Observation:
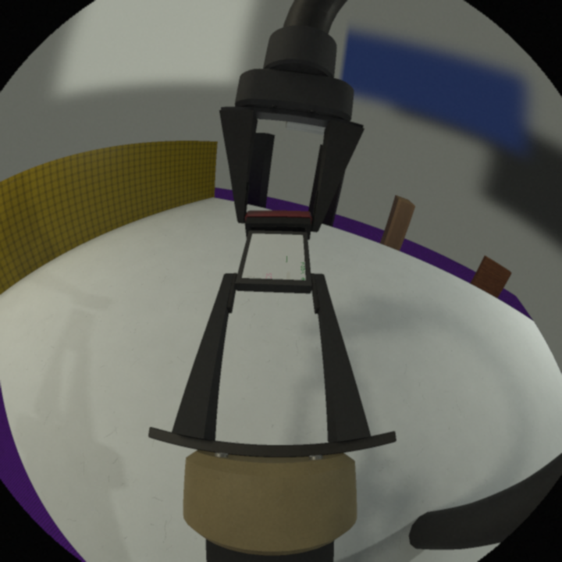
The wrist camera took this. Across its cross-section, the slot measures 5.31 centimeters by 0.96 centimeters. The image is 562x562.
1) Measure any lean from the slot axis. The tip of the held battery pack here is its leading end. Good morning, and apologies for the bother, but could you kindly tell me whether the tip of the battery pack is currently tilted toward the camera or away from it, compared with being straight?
Toward
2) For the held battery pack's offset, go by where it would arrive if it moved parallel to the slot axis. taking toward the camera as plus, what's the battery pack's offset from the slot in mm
+2.8 mm
